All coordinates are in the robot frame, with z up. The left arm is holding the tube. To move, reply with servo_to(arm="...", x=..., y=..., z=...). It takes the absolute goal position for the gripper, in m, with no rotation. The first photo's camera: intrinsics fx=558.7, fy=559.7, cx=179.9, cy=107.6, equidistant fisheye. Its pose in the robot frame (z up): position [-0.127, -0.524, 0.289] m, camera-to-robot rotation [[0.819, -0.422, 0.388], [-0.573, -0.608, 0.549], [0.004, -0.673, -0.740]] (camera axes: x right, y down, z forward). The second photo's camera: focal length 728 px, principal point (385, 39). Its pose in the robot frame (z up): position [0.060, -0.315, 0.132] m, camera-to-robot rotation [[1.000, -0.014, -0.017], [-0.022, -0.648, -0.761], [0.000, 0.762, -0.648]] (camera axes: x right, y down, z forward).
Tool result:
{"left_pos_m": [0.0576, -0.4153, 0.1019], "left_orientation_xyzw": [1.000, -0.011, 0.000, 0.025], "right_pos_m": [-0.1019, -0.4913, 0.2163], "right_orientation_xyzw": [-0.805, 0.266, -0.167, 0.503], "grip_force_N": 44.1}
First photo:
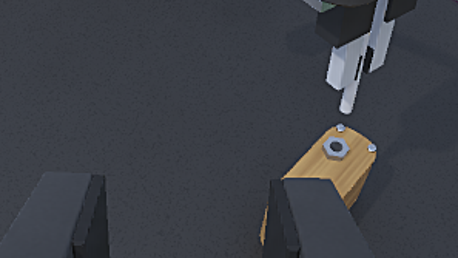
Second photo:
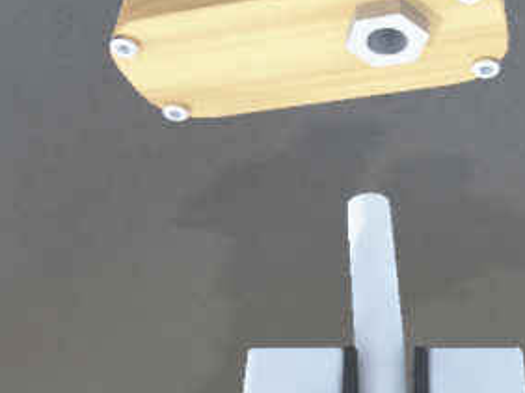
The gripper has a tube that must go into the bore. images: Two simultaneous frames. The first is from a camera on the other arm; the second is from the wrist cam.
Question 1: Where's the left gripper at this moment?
[0.0576, -0.4153, 0.1019]

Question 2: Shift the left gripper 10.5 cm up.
servo_to(arm="left", x=0.0576, y=-0.4153, z=0.2069)

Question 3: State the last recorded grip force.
44.1 N

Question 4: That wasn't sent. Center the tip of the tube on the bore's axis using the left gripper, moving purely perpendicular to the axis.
servo_to(arm="left", x=0.0605, y=-0.4154, z=0.1019)
